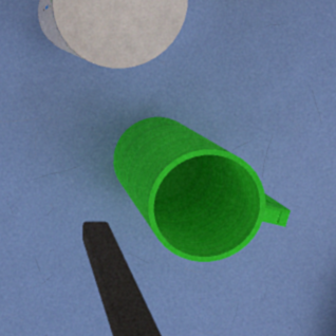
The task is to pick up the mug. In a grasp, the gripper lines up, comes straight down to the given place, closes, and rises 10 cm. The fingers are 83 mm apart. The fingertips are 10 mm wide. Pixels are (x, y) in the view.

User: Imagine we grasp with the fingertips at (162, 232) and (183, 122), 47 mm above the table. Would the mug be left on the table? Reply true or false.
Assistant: false
